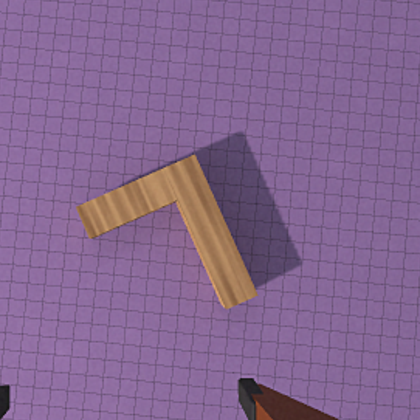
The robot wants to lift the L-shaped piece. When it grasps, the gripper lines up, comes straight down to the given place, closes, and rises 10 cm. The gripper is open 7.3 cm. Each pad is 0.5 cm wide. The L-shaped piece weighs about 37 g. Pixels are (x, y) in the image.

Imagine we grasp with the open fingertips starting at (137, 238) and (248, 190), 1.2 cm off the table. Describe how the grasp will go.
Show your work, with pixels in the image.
Way in: clear.
The fingers overlap it by 0.8 cm from their tips.
Width at the pads: 2.0 cm
Once gripped, the pads press on it head-on.
Weight: about 37 g
Center of mass: (177, 221), 1.4 cm horizontally from the middle of where it's gripped
The pads can hold that.
Answer: It's held firmly, and lifts cleanly.
